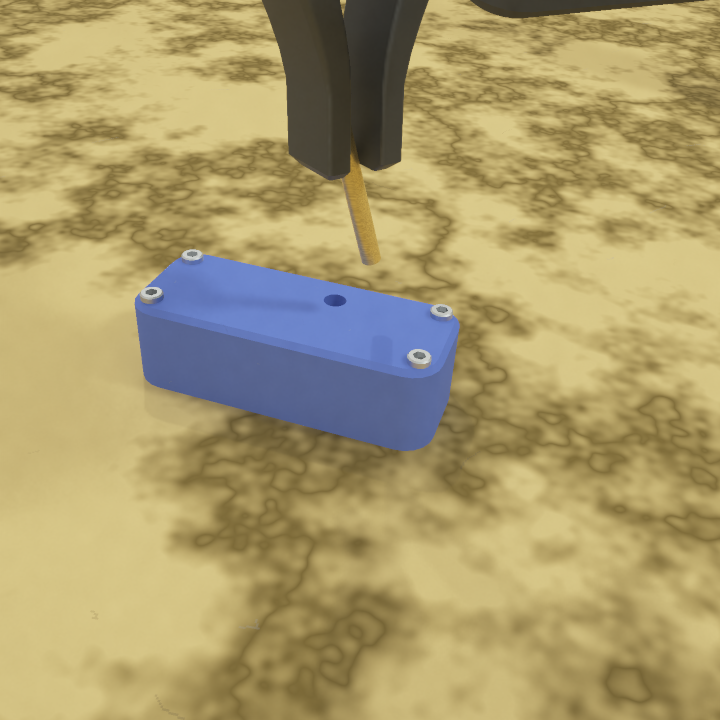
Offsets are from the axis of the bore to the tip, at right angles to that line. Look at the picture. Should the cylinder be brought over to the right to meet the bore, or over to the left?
left
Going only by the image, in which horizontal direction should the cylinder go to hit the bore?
Leftward
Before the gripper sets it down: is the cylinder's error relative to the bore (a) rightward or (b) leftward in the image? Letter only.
a
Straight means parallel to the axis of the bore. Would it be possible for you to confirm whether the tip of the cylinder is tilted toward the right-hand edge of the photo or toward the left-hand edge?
It is tilted toward the right-hand edge.
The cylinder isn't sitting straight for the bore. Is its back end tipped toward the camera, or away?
Toward
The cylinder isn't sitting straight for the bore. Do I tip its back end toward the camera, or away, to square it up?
Away
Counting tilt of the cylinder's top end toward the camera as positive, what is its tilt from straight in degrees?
8°
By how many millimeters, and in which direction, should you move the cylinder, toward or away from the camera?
7.2 mm away from the camera
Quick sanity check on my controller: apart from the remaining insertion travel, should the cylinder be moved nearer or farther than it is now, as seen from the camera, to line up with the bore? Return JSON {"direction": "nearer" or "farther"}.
{"direction": "farther"}
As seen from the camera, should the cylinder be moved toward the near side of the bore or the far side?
far
